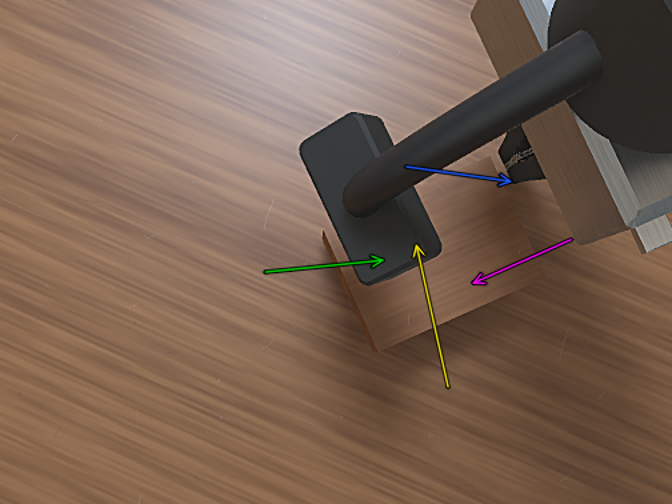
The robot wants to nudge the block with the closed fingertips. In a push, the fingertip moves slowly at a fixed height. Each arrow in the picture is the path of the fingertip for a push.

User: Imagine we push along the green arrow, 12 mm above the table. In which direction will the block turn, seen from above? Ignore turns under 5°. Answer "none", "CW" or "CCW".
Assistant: none

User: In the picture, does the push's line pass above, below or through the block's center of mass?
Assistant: Through it

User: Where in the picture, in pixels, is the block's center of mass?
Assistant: (429, 257)

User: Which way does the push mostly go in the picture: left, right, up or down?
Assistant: right

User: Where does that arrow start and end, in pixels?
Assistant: From (265, 272) to (382, 260)
